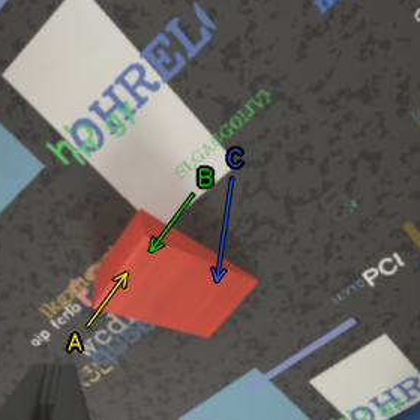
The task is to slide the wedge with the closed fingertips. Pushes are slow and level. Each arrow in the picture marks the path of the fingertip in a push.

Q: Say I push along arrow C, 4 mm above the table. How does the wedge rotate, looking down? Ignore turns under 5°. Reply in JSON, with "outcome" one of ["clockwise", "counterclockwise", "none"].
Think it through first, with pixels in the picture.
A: The push goes from (231, 178) to (216, 281).
In the picture, it goes mostly down.
The center of mass is at (162, 276). Projected to the push's height, it's at (160, 269).
The push's line passes right of the center of mass.
Pushing down, right of the center of mass, turns it clockwise.
Answer: {"outcome": "clockwise"}
